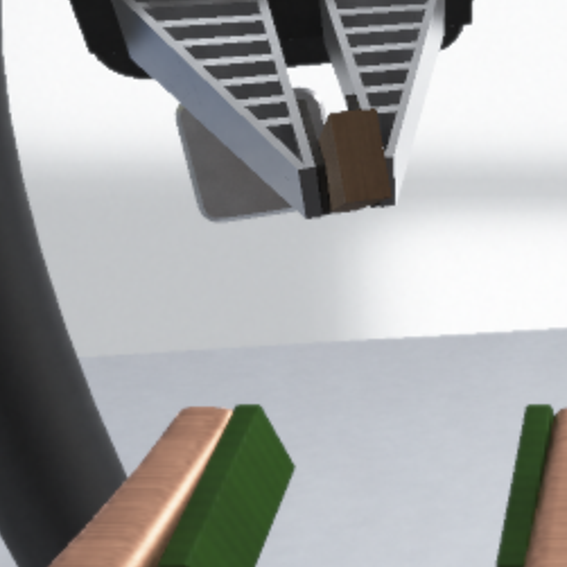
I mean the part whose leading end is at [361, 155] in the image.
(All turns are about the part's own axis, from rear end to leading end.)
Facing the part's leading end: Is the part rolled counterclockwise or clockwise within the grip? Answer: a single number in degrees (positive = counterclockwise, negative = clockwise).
-2
